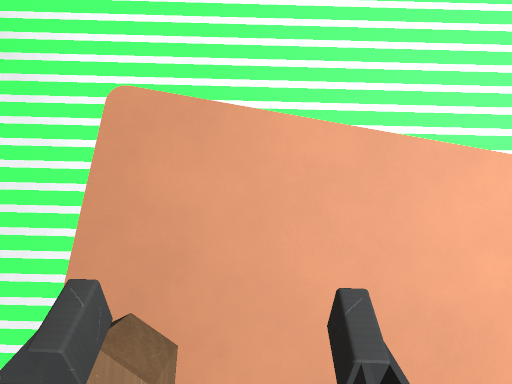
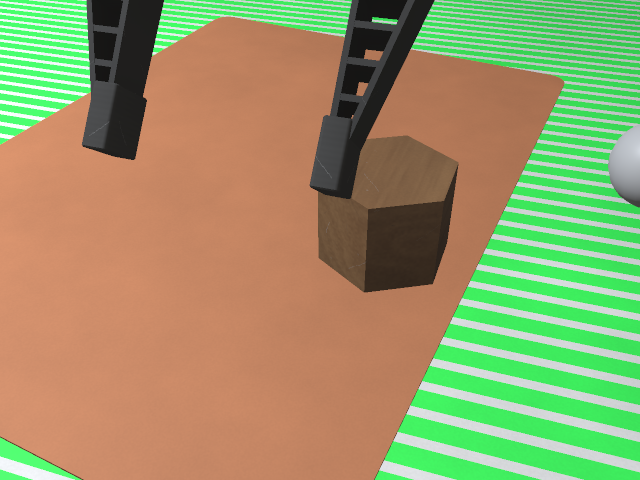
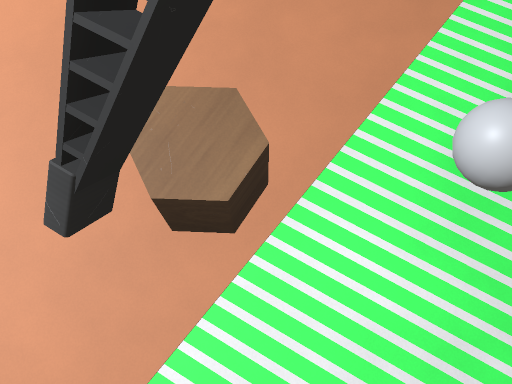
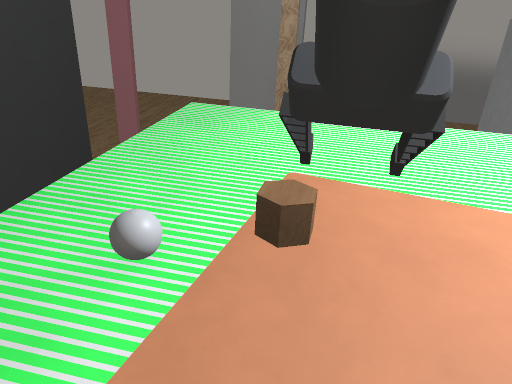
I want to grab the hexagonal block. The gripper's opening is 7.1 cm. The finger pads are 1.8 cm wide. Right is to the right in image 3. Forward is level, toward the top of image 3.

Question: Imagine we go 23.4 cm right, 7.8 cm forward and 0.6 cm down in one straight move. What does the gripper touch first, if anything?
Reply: Nothing
